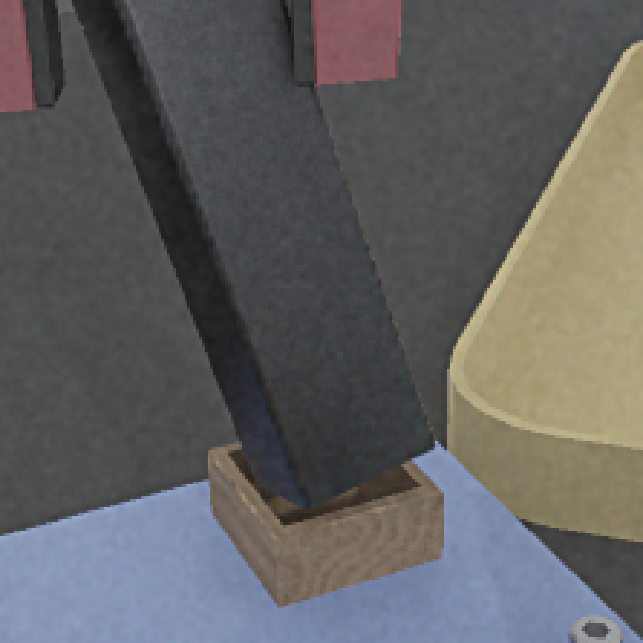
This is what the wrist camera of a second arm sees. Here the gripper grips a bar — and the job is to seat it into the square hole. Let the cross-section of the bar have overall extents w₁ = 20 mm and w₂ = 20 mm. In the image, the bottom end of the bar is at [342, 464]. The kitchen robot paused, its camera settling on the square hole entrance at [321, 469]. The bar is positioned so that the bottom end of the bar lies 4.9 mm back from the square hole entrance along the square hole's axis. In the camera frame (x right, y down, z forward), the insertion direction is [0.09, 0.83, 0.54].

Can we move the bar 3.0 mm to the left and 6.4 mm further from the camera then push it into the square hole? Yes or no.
No. Tilt the bar's top 17.1° to the right and 13.4° nearer to the camera, pivoting on its tip. Then make that move, and guide it straight in.
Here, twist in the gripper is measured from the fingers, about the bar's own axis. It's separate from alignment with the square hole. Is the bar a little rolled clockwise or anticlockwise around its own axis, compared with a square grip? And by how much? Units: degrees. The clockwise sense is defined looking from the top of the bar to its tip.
anticlockwise, 19.3°
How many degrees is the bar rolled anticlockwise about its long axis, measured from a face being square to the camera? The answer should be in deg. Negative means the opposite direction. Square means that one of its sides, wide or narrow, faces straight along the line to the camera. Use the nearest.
18.5
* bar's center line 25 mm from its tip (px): [280, 292]
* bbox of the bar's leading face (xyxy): [252, 422, 440, 511]
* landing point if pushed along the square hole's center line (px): [343, 494]
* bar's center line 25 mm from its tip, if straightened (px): [338, 297]
